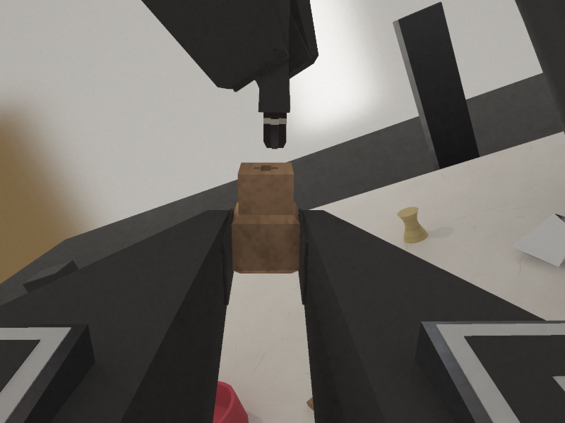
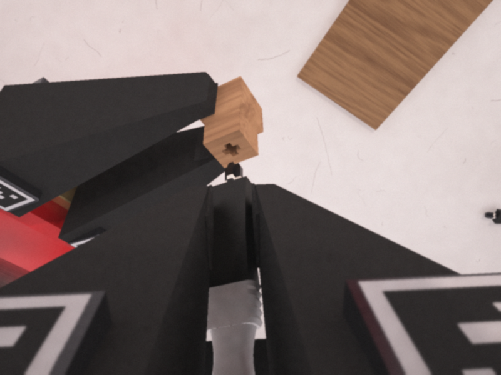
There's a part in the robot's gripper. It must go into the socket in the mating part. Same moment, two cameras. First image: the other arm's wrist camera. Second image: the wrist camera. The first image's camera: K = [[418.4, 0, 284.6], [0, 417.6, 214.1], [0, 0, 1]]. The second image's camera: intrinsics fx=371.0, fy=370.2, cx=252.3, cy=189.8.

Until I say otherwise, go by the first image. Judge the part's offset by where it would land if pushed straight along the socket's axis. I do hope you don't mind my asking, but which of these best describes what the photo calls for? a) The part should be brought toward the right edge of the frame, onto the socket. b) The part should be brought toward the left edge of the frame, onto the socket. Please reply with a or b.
b
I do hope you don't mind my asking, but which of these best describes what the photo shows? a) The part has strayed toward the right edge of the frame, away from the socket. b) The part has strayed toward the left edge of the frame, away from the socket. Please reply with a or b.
a
